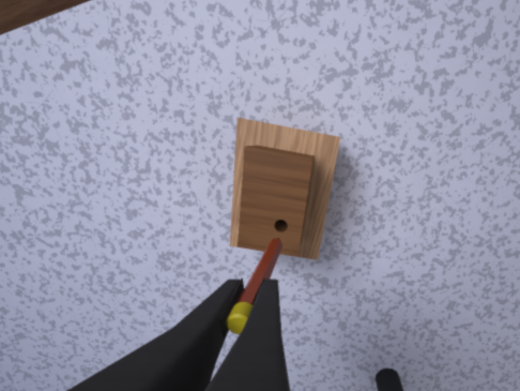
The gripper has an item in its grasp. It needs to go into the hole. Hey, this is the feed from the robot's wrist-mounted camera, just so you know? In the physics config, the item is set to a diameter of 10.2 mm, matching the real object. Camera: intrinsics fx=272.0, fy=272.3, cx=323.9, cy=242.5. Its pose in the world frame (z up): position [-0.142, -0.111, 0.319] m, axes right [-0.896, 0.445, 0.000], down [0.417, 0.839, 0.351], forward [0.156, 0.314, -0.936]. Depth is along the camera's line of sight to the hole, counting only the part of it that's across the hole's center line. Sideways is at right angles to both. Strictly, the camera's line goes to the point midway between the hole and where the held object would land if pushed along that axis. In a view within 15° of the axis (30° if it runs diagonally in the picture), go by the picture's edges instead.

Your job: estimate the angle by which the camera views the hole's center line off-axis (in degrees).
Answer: 19 degrees
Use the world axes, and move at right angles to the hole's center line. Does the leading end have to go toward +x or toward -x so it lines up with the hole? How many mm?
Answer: +x, 2.6 mm
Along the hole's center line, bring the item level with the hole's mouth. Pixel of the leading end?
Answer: (284, 226)
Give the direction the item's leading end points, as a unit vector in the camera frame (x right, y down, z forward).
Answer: [0.00, -0.35, 0.94]
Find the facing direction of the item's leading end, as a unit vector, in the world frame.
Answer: [0.00, 0.00, -1.00]
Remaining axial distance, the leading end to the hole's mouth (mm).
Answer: Hard to tell at this size: roughly 19 to 45 mm. A closer look would settle it.
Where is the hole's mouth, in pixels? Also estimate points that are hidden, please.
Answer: (281, 225)
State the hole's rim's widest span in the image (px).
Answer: 13 px
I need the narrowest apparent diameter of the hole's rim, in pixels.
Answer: 12 px
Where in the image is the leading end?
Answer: (278, 238)
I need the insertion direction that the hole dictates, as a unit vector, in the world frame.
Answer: [0.00, 0.00, -1.00]
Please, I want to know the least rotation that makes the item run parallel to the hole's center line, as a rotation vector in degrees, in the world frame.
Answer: [0, 0, 0]
